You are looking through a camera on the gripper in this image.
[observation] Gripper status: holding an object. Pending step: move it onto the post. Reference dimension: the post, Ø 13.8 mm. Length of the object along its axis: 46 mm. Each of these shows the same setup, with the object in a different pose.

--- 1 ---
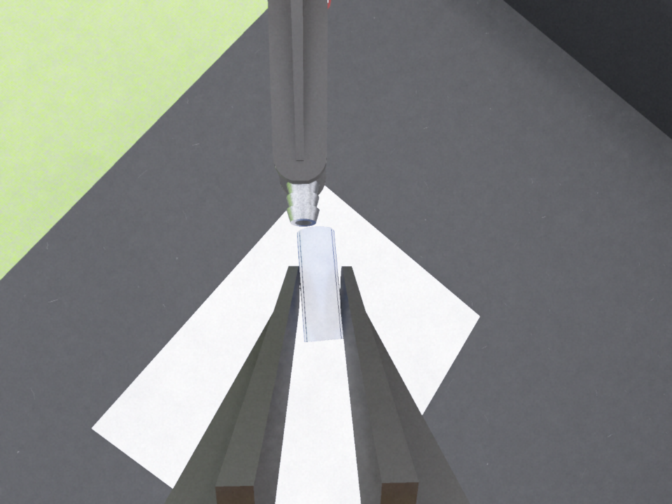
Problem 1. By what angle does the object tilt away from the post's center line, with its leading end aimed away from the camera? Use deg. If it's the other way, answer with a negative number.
0.5
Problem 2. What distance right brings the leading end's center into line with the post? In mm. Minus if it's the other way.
-5.1
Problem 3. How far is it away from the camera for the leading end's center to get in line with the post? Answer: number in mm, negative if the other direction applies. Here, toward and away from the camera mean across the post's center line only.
-8.8

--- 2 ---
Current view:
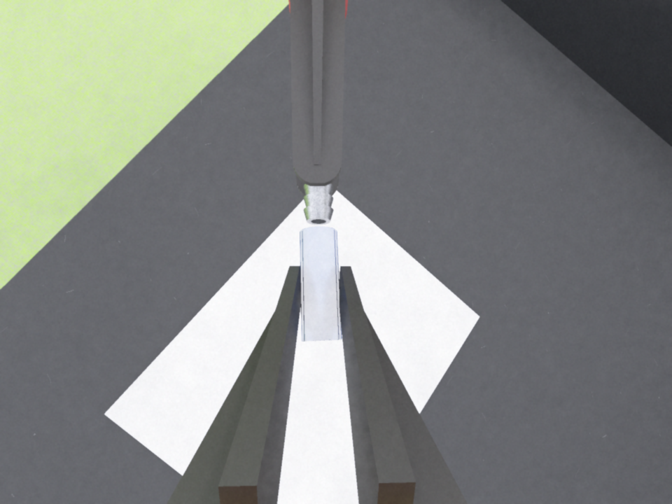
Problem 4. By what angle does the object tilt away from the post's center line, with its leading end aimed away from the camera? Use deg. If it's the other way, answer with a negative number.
0.7
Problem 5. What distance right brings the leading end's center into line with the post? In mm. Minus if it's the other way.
0.0
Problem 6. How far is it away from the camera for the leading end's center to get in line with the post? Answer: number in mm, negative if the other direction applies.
3.5

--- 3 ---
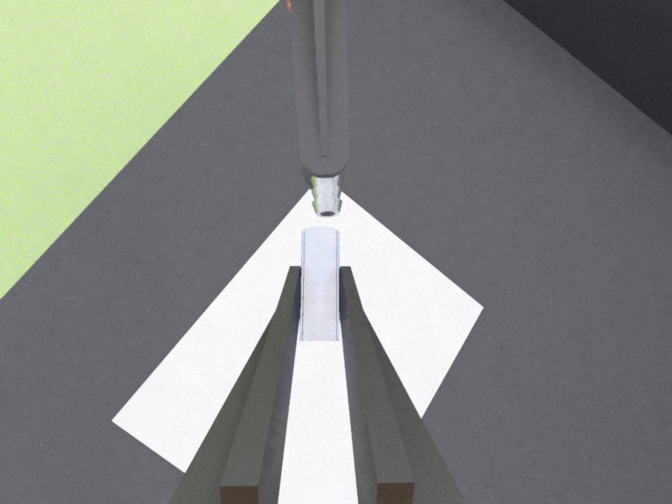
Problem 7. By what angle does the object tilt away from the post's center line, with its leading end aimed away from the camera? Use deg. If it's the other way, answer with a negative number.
0.0
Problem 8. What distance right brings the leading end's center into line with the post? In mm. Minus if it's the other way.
3.4
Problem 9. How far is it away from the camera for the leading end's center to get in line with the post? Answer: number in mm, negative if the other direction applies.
0.9

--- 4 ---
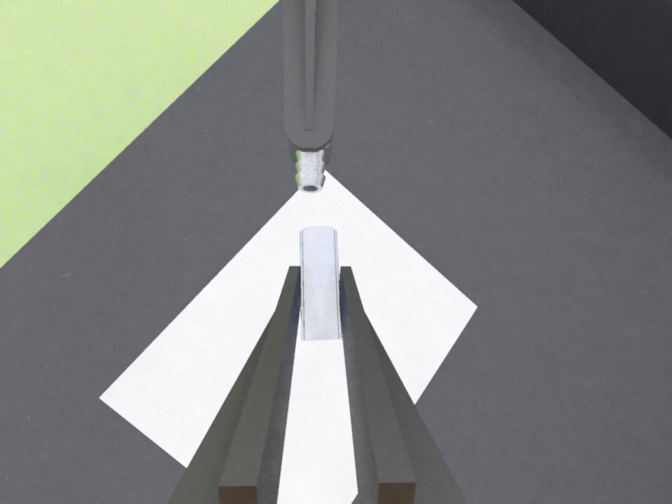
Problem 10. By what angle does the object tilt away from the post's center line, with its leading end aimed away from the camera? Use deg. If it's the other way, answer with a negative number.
2.7
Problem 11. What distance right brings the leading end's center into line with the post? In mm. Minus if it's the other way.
-3.7
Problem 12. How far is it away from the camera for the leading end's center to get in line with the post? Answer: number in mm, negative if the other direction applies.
-1.9

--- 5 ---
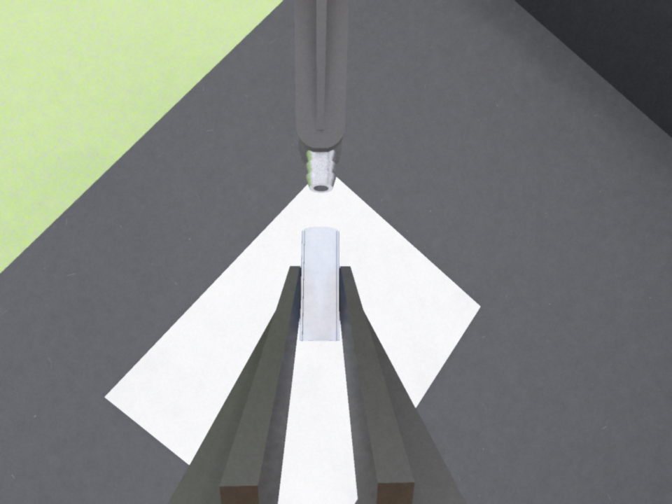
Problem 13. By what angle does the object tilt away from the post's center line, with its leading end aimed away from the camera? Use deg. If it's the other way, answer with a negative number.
0.0
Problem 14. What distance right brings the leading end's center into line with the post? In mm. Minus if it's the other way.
0.0
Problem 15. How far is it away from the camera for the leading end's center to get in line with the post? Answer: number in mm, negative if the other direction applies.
0.0

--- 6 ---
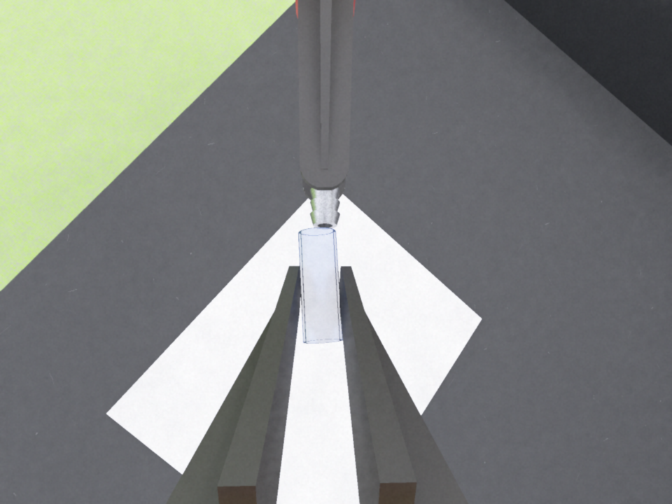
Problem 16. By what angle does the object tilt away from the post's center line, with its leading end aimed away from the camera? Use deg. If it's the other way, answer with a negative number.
-3.7
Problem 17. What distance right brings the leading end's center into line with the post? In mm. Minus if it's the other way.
3.4
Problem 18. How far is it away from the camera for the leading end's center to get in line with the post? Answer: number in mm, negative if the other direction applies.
4.8

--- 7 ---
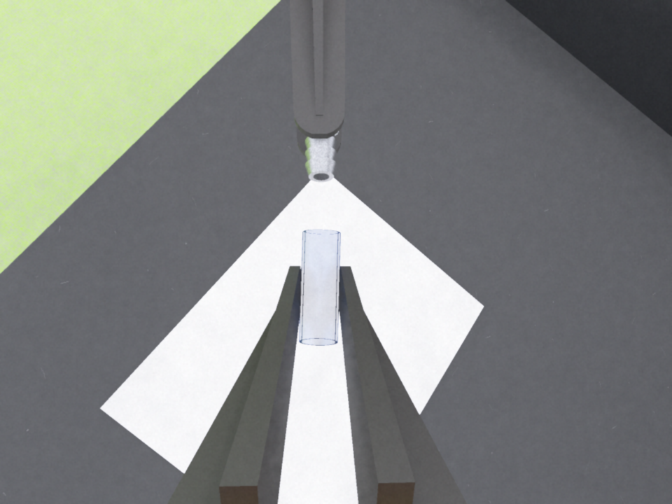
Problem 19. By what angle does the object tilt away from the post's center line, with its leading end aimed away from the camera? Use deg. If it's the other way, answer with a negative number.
-10.1
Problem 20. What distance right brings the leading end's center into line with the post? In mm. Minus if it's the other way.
0.2
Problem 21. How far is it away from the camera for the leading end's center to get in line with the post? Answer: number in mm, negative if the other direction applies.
-4.8

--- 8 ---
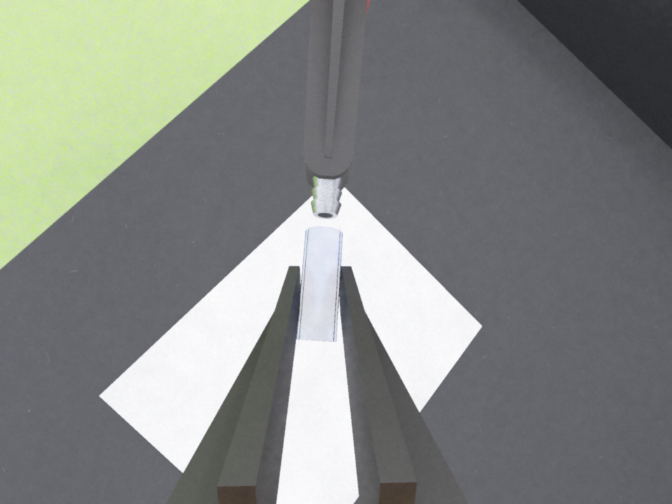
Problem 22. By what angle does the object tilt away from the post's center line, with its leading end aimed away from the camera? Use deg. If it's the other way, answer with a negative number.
0.4
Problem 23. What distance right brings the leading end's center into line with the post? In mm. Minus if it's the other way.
-0.1
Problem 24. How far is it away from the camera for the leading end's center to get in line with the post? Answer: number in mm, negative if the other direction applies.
-0.1
